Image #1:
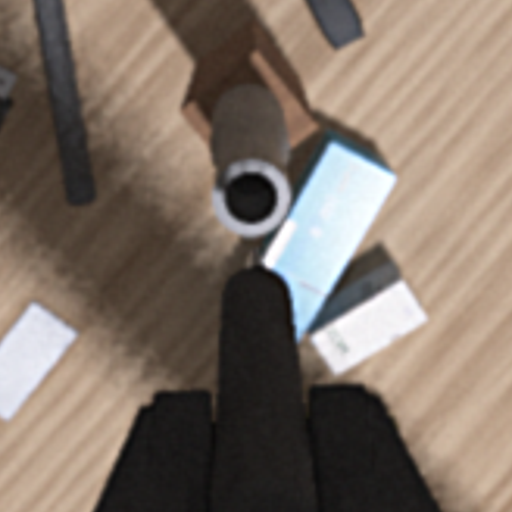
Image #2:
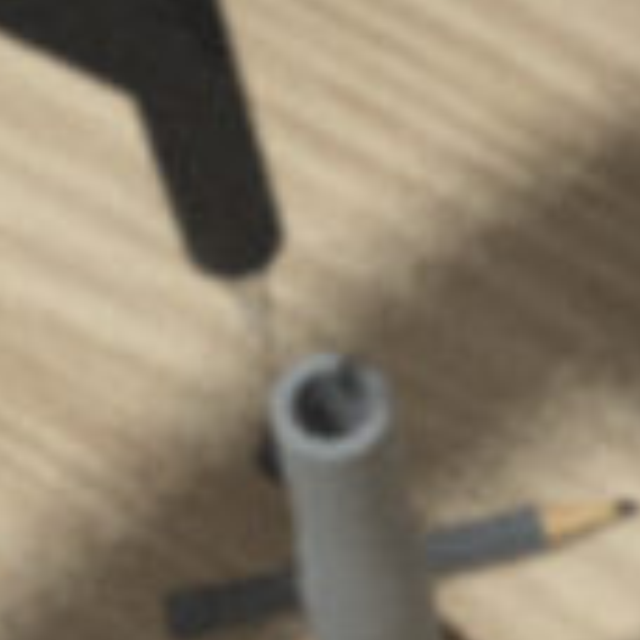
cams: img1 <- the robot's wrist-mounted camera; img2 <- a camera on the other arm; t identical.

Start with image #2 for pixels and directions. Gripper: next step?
Shift the held pipette 5.8 mm right. Then slide it straight in.
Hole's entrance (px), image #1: (251, 197)
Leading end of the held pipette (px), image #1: (255, 250)
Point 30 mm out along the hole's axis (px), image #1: (252, 239)
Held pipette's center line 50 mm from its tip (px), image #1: (258, 360)
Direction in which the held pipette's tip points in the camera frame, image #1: [-0.04, -0.24, 0.97]
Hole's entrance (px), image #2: (331, 404)
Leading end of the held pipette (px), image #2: (269, 350)
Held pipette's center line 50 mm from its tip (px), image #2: (193, 109)
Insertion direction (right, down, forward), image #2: [-0.03, 0.46, 0.88]
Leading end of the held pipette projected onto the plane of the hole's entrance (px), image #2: (284, 414)
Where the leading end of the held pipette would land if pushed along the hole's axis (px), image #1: (254, 227)

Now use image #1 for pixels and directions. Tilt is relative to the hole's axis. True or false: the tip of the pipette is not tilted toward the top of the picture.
False

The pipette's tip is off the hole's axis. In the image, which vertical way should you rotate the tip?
Down
